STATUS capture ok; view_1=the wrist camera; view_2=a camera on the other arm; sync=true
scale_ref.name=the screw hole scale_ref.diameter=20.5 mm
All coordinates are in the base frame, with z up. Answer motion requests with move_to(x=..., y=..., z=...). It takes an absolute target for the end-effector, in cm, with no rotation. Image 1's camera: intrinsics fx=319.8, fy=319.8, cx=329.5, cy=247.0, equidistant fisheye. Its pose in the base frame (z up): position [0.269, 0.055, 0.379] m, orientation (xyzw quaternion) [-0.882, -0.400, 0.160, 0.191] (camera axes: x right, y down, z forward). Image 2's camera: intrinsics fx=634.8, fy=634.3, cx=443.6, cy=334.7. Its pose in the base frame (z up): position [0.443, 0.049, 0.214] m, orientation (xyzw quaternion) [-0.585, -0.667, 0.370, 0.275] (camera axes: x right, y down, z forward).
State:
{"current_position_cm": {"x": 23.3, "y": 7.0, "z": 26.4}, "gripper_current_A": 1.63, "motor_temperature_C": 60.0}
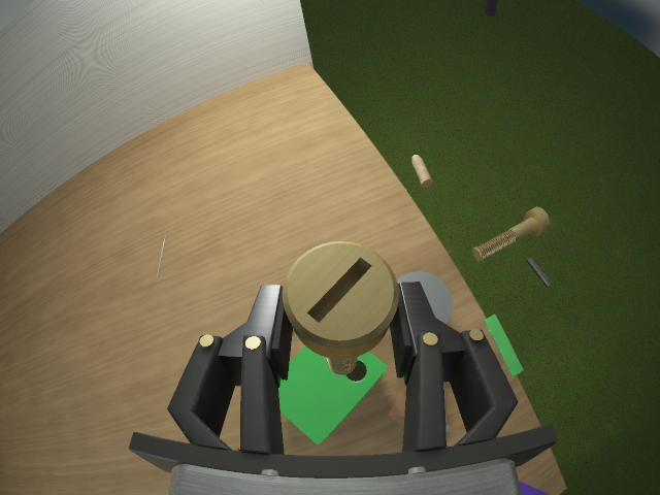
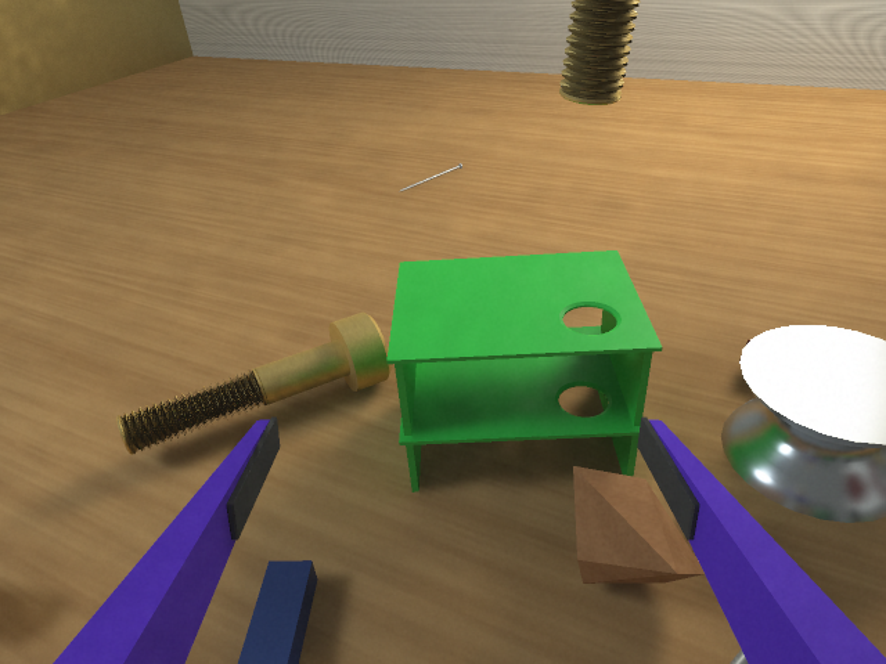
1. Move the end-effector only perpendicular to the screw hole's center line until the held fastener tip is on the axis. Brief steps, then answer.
Now at {"x": 23.3, "y": 7.0, "z": 26.4}
Move by {"x": 0.2, "y": 0.6, "z": 0.0}
x: 23.3 + 0.2 = 23.5
y: 7.0 + 0.6 = 7.6
z: 26.4 + 0.0 = 26.4
So: move_to(x=23.5, y=7.6, z=26.4)

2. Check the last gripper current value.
1.63 A
